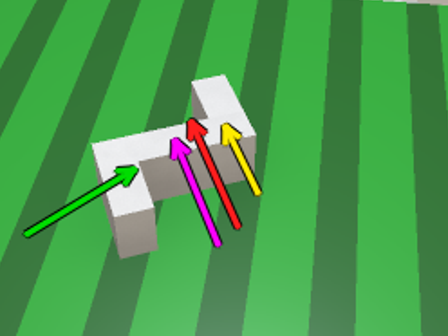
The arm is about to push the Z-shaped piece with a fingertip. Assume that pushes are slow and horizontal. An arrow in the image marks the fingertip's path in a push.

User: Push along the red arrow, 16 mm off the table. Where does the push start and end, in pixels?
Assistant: From (237, 226) to (191, 122)

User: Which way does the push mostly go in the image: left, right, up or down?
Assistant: up

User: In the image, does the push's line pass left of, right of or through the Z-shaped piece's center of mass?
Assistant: Right of it

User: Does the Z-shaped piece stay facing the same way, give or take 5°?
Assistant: No
